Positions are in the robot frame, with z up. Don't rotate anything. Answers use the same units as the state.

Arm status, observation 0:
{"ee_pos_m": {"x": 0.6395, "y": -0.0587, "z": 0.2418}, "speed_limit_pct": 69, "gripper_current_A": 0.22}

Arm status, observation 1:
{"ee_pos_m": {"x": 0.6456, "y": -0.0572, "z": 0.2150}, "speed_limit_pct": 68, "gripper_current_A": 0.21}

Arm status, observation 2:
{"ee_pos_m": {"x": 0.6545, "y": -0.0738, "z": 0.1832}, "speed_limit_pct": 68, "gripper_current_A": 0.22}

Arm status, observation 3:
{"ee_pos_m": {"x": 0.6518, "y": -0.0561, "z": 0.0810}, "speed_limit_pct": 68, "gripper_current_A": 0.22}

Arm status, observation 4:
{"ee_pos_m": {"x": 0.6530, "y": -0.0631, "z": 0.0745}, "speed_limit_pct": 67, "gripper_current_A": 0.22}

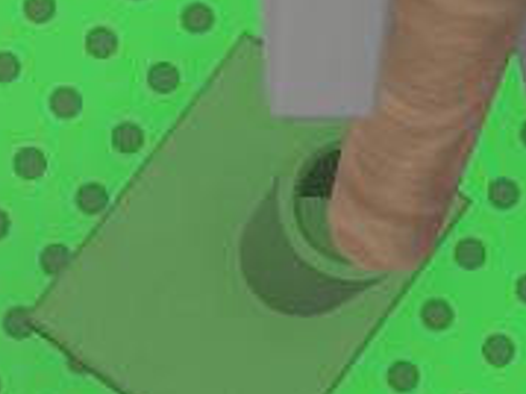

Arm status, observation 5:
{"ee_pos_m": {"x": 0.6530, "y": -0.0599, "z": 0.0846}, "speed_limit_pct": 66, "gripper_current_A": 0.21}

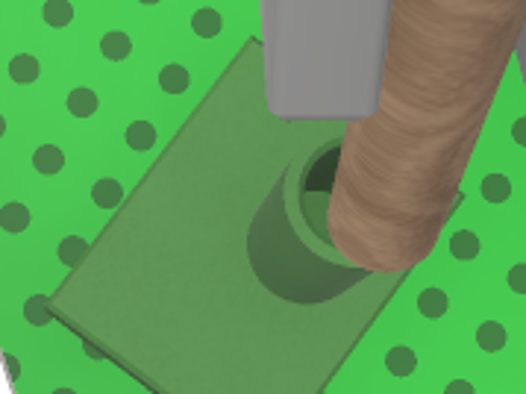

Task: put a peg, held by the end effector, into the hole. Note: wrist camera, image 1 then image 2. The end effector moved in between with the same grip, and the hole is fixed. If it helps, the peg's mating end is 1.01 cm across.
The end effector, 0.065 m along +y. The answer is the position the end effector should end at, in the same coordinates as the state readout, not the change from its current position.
{"x": 0.6530, "y": 0.0051, "z": 0.0846}
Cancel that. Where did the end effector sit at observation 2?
{"x": 0.6545, "y": -0.0738, "z": 0.1832}
